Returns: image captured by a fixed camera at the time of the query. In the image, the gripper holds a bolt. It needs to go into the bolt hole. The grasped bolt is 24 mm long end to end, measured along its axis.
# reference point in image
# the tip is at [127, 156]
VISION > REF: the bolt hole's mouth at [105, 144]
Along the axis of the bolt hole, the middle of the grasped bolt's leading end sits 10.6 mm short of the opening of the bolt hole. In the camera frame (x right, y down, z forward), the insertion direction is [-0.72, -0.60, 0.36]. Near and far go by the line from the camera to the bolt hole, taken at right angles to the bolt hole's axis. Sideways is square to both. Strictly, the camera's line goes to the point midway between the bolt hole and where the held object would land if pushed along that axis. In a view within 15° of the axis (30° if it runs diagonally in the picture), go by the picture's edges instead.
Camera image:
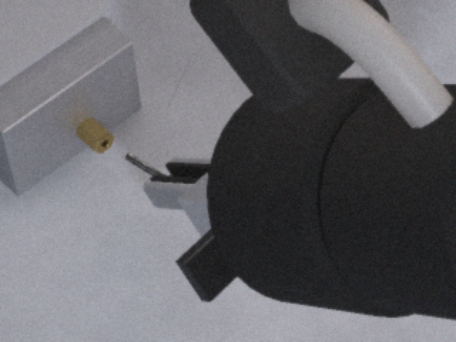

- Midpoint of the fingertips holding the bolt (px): [166, 182]
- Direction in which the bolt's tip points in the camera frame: [-0.78, -0.46, 0.44]
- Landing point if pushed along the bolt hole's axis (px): [108, 139]
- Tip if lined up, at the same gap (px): [124, 160]
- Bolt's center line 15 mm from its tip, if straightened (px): [155, 180]

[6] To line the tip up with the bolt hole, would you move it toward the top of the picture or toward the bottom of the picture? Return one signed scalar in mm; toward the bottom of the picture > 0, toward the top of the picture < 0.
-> +2.1

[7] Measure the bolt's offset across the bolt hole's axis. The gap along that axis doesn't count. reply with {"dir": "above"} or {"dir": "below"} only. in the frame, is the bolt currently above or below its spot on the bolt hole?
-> {"dir": "above"}

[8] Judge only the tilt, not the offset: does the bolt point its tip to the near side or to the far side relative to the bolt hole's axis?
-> Far side

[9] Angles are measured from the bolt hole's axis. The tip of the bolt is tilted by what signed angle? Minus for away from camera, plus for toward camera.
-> -6°

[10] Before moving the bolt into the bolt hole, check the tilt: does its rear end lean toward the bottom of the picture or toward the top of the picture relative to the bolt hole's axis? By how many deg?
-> Up, 8°

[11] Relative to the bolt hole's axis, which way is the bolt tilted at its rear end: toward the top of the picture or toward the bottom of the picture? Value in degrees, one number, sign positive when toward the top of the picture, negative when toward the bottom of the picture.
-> +8
